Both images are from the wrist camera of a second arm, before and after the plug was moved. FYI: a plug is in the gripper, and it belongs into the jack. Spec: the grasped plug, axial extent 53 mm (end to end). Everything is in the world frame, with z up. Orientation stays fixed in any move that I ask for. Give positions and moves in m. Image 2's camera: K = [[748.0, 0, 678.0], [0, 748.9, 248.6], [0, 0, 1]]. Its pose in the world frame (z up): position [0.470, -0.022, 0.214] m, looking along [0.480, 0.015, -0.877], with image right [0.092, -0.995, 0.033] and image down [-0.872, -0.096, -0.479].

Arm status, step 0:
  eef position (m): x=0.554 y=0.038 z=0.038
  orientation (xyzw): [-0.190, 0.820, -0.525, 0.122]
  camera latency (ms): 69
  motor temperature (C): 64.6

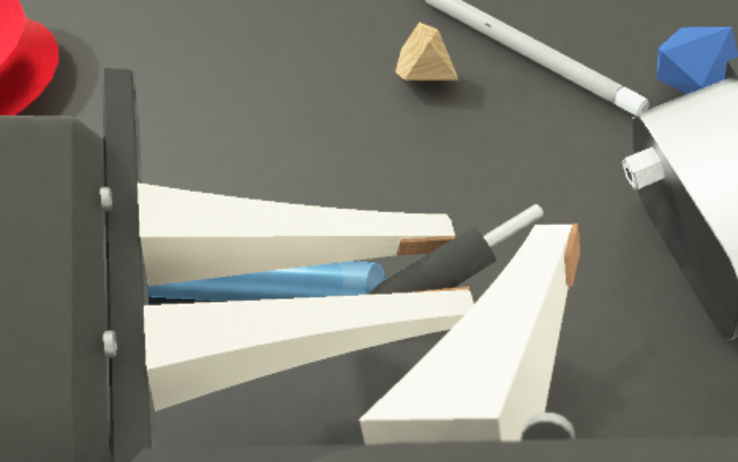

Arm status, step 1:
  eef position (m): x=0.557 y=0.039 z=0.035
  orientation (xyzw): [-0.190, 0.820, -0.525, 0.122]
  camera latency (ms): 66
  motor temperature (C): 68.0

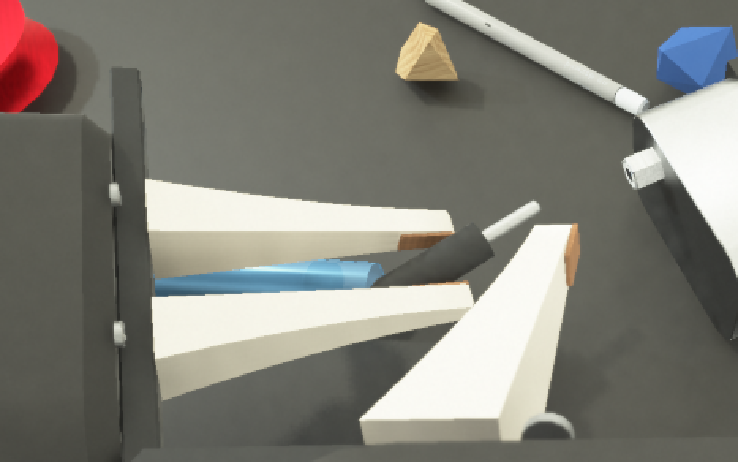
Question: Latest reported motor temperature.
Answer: 68.0 C

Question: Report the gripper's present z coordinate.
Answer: 0.035 m
